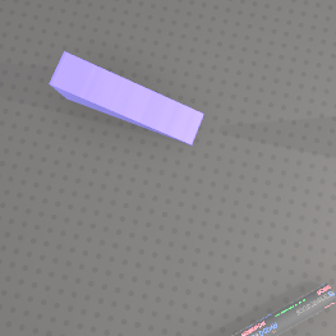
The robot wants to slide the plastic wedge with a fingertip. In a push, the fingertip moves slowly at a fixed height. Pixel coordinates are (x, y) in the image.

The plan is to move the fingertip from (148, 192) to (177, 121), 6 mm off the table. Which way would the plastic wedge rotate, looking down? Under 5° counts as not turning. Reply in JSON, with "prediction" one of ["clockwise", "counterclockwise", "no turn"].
{"prediction": "counterclockwise"}
